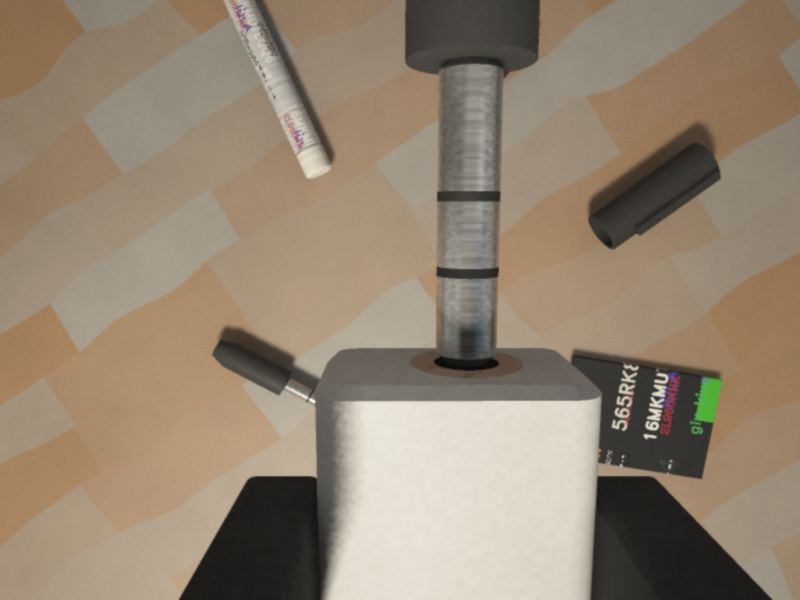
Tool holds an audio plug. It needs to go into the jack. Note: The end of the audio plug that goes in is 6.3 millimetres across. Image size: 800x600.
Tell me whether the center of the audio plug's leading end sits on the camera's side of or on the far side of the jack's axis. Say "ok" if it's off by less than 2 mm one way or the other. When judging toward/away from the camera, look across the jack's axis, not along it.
ok
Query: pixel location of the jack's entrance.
(466, 362)
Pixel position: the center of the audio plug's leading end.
(465, 360)
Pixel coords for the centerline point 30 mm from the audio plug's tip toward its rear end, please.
(470, 61)
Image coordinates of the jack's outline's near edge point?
(466, 371)
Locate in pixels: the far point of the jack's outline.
(466, 354)
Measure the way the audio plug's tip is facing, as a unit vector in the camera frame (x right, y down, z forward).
[0.00, 0.99, 0.15]
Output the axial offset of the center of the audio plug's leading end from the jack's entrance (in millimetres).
0.1 mm
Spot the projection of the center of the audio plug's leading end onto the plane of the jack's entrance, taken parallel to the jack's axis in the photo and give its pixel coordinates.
(465, 362)
